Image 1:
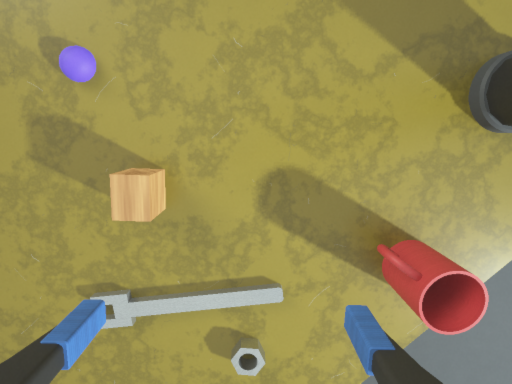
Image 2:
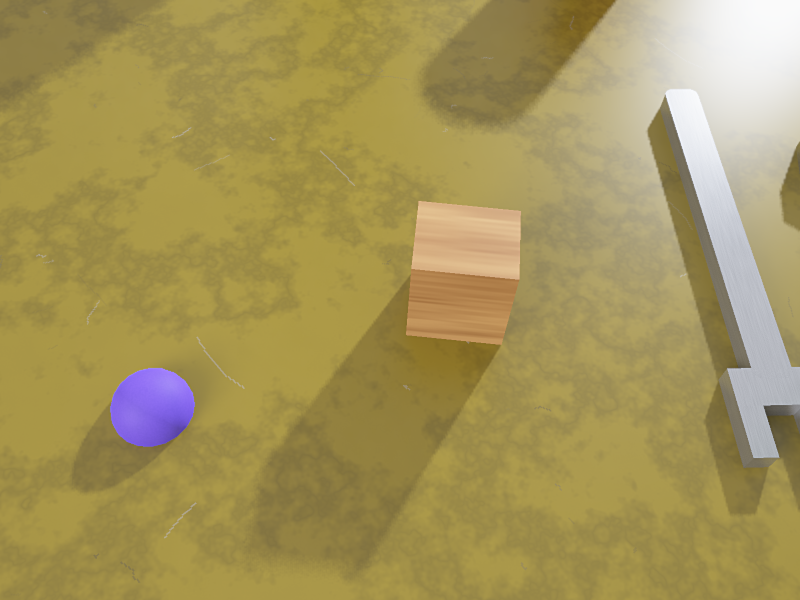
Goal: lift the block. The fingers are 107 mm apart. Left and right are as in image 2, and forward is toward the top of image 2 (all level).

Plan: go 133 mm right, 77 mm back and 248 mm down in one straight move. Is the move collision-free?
No.
